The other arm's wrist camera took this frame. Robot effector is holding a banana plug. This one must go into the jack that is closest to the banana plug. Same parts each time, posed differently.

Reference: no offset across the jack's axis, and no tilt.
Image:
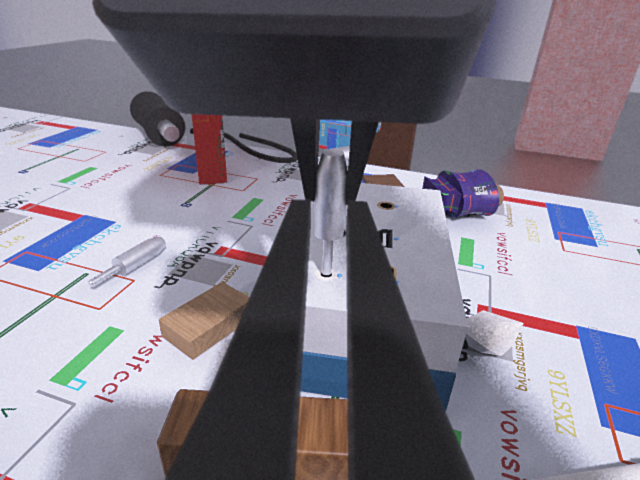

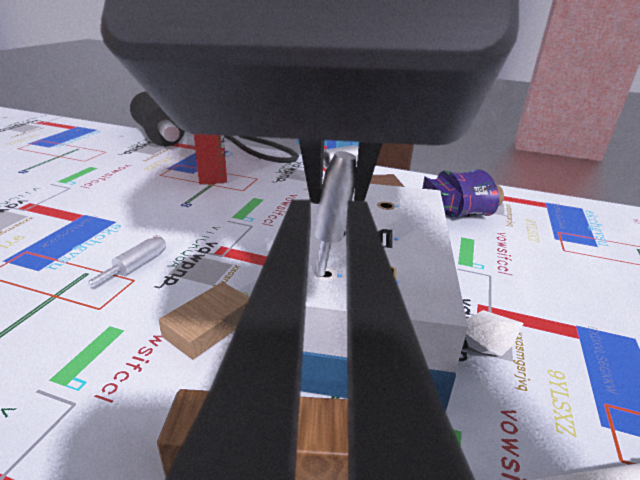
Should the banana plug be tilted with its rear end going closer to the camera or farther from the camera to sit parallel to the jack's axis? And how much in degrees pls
0°
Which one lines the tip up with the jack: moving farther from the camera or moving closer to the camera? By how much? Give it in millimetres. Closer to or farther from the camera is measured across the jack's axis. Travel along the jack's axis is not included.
1 mm farther
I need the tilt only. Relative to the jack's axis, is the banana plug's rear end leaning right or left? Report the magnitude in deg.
8° right
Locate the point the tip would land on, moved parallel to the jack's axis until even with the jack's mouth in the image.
(319, 275)
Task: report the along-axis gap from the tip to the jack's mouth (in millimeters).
1

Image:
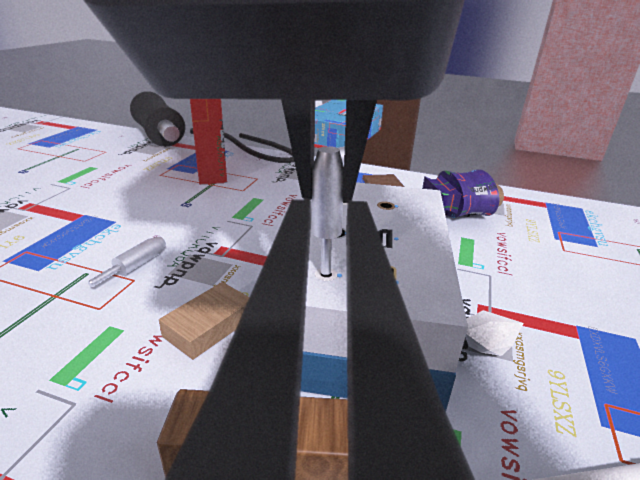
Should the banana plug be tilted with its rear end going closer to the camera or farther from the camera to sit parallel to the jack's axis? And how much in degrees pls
2° closer
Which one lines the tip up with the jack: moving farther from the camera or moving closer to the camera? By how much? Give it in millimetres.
1 mm farther
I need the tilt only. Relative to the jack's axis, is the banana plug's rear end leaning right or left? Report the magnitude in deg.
2° left
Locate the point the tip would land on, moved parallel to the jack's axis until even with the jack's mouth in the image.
(325, 275)
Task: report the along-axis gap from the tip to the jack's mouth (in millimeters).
1

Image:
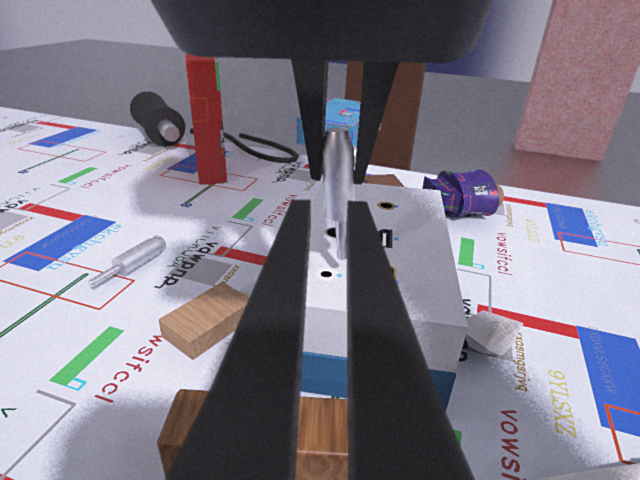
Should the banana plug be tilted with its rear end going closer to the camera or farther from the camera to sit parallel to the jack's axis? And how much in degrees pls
3° closer
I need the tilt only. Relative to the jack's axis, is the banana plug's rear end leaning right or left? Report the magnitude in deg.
6° left
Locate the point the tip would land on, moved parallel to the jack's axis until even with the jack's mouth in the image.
(340, 274)
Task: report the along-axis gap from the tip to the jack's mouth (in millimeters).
8

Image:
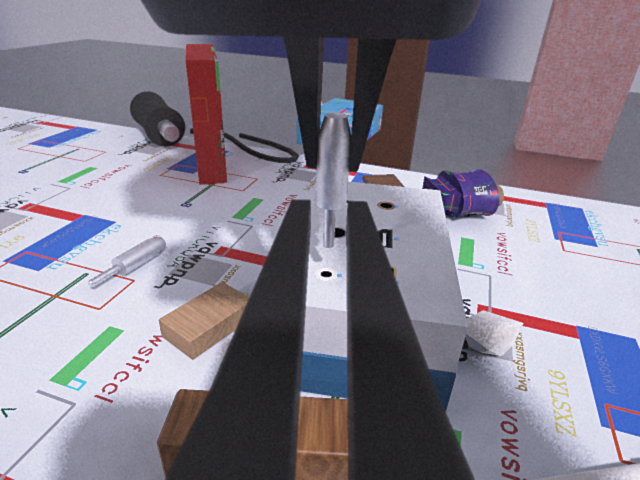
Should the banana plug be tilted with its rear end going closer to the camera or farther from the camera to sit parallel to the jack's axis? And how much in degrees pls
0°
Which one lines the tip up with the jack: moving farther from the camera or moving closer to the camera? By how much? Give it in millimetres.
0 mm
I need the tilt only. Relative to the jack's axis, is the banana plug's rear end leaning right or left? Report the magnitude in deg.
0°
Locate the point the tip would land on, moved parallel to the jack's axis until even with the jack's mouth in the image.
(326, 274)
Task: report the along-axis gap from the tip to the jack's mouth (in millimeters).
13

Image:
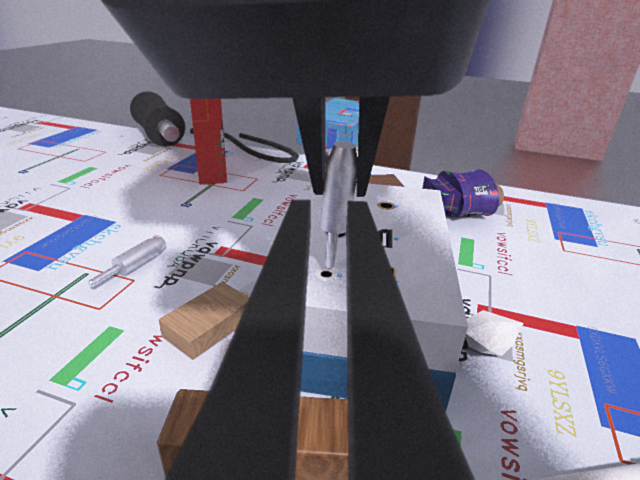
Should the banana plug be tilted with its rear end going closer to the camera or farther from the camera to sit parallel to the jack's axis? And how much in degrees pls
1° farther
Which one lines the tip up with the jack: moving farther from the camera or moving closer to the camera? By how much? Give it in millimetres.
1 mm closer
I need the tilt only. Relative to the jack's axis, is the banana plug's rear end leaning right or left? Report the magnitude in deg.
3° right
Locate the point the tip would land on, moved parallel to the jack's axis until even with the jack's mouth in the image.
(328, 273)
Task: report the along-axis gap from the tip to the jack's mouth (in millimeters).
3

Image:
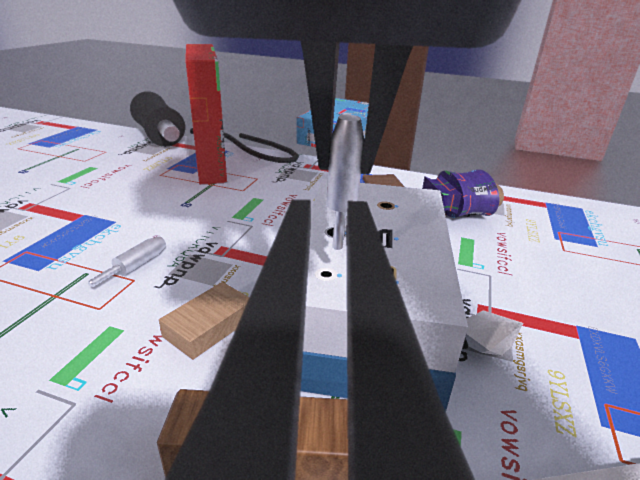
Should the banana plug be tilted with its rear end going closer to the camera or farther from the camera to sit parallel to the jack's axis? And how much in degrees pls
0°
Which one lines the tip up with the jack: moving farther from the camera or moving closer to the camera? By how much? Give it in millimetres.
0 mm
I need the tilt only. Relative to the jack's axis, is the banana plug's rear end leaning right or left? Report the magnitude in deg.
1° right
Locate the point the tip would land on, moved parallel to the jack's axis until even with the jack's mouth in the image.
(335, 275)
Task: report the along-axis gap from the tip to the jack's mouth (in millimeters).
12

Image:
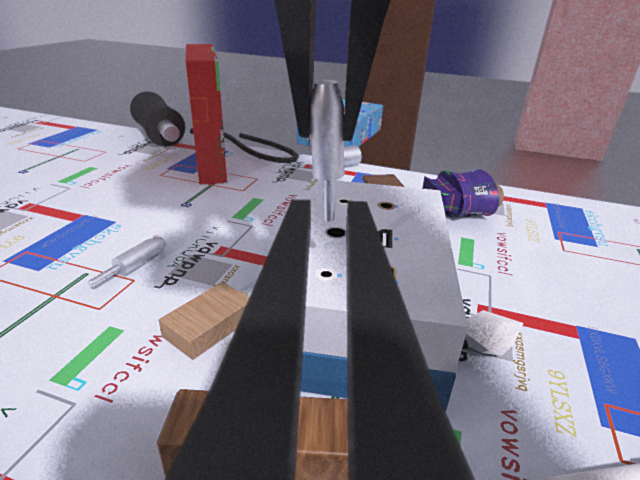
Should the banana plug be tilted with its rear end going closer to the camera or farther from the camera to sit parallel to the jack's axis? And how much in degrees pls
0°
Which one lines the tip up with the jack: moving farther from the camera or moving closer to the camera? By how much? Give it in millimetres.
3 mm closer
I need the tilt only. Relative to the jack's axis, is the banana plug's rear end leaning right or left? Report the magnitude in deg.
4° left
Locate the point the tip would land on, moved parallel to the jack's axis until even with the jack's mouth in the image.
(326, 269)
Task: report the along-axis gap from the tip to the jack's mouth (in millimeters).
22
